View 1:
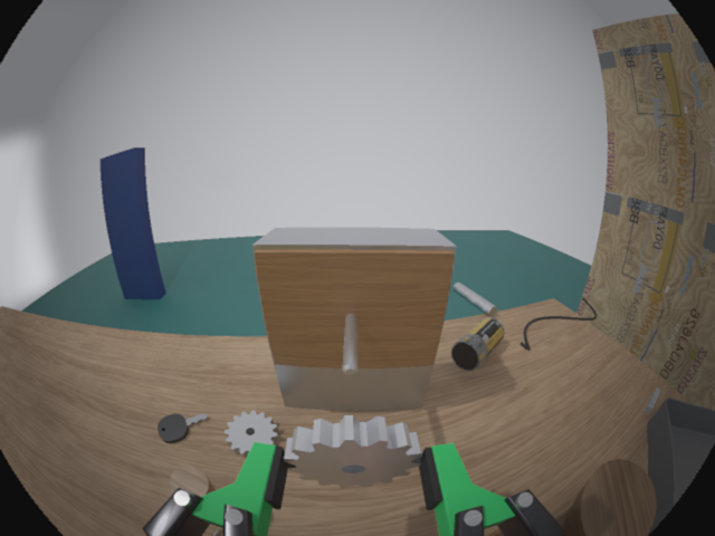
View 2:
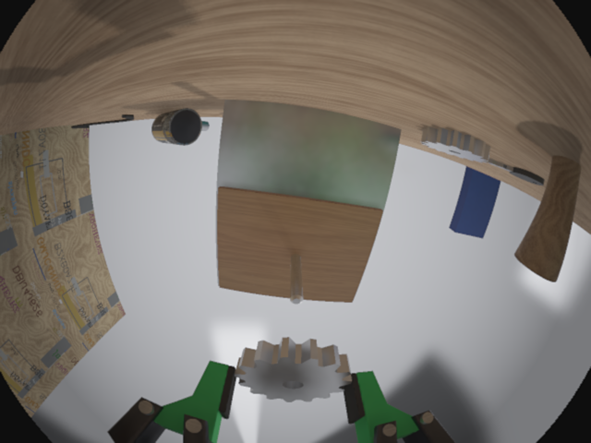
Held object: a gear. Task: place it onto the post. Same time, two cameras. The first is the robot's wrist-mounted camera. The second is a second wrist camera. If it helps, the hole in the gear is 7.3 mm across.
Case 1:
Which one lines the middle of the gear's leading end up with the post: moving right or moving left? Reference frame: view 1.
Left
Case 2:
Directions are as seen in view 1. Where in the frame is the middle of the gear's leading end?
[352, 448]
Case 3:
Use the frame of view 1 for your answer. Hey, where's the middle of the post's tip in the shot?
[350, 371]
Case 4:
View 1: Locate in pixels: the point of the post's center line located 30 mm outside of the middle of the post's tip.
[348, 431]
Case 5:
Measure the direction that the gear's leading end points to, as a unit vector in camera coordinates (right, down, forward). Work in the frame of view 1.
[-0.04, -0.34, 0.94]
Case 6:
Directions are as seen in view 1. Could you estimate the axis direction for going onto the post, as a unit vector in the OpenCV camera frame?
[0.00, -0.33, 0.94]
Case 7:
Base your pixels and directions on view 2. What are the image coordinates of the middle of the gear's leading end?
[293, 367]
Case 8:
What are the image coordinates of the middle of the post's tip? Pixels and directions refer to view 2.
[296, 301]
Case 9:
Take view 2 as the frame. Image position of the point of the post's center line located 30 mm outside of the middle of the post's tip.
[297, 351]
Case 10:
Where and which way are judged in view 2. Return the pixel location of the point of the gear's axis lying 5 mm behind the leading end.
[293, 378]
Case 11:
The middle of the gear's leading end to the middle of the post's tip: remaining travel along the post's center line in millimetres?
37.3 mm
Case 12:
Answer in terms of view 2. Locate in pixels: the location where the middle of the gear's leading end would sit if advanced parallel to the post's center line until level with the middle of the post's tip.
[293, 302]
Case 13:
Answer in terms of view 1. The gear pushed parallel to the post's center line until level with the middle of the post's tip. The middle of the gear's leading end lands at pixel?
[353, 370]
